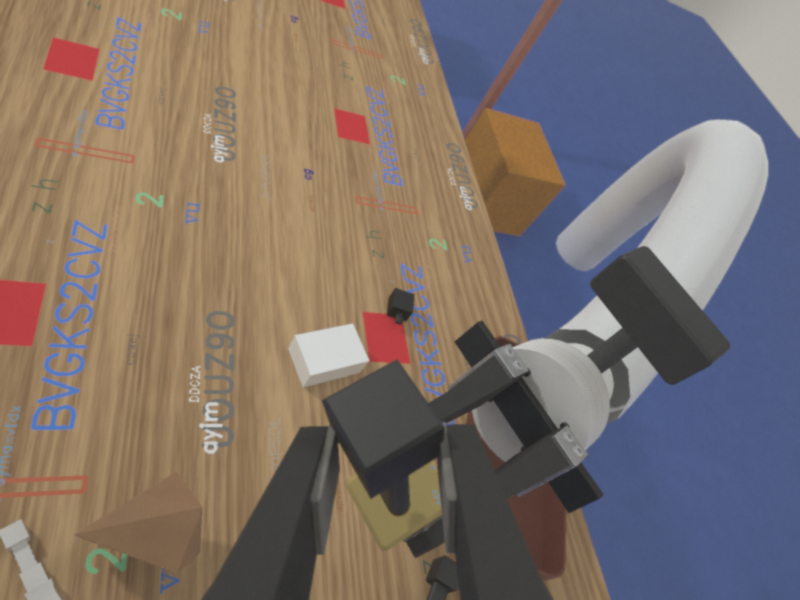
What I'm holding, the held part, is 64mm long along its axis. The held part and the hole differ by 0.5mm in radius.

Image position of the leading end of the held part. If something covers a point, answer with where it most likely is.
(392, 492)

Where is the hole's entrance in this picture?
(393, 493)

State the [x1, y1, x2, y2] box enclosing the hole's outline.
[375, 471, 410, 516]

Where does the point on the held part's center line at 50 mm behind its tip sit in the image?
(384, 435)

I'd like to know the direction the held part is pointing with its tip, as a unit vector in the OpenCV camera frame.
[0.03, 0.58, 0.81]

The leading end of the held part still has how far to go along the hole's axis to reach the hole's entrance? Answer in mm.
Hard to tell from nearly end-on: probably 0 to 19 mm. A side view would help.

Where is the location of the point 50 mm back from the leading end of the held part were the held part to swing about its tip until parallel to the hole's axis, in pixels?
(392, 490)

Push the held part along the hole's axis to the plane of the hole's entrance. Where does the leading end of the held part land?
(392, 493)

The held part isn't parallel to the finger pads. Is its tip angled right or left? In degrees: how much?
Right, 1°

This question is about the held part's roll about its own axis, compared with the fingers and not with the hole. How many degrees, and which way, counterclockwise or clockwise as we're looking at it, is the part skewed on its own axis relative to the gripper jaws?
31 degrees counterclockwise

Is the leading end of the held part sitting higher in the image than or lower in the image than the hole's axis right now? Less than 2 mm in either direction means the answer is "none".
none

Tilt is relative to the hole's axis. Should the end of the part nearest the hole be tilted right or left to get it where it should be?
left

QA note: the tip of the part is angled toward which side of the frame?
Right

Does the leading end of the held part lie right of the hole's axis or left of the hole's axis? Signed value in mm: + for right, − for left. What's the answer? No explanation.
-0.1

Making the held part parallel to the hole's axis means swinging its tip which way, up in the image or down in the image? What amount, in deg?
Up, 15°
